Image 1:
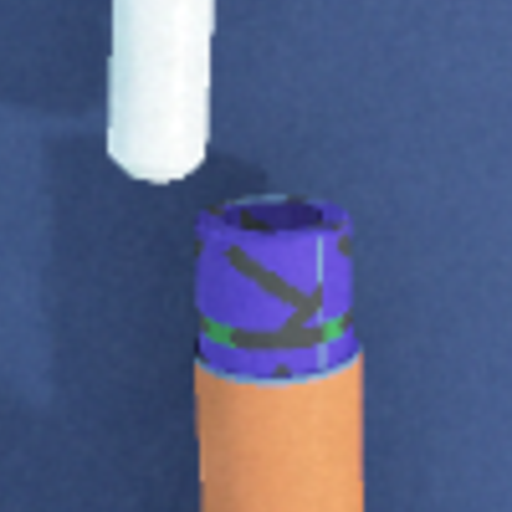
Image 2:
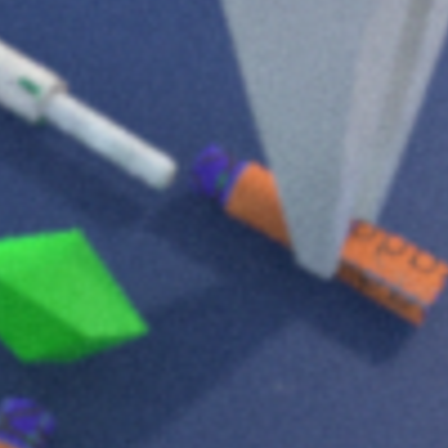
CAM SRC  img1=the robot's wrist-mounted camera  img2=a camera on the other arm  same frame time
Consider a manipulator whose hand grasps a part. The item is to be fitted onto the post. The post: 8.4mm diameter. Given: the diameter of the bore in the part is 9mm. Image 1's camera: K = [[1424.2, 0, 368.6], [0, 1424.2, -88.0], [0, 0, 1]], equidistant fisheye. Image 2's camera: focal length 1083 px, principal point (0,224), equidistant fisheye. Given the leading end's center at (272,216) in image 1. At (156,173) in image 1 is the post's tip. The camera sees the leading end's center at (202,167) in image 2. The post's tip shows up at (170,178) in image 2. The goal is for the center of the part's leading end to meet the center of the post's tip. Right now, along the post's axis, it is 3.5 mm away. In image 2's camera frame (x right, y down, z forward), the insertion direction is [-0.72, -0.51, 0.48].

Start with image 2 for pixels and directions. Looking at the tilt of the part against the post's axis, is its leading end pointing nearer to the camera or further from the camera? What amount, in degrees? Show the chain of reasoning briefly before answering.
If it were straight, the part would be seen about 69° from end-on
It's seen about 72° from end-on
Its back end leans 72 - 69 = 3° further from the camera, so its leading end points nearer to the camera
Answer: nearer, 3 degrees

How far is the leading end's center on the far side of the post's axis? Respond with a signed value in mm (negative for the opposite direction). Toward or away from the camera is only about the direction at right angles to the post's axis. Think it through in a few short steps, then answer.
Image 2: leading end at (202,167), post at (170,178)
Image 1: leading end at (272,216), post at (156,173)
Let g be the gap along the axis, d the offset away from image 2's camera, and s the offset downward in image 2
s ≈ -7.3 mm
In image 2 it looks 5.9 mm out along the axis: 0.93 g + 0.38 d + 0.01 s = 5.9
In image 1 it looks 10.2 mm across the axis (right is positive): 0.68 d - 0.73 s = 10.2
Solving: g = 3.5 mm, d = 7.2 mm
Answer: 7.2

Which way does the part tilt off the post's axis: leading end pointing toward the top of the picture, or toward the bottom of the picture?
down
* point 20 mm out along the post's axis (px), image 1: (149,386)
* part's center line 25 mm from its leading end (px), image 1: (281,471)
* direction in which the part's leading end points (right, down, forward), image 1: [-0.01, -1.00, -0.09]
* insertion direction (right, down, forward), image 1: [0.06, -1.00, -0.07]
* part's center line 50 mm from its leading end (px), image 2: (359,253)
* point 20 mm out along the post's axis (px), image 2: (228,215)
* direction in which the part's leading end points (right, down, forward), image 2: [-0.77, -0.47, 0.43]
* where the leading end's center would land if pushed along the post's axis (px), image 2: (192,160)
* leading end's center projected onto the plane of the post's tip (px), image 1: (274,177)
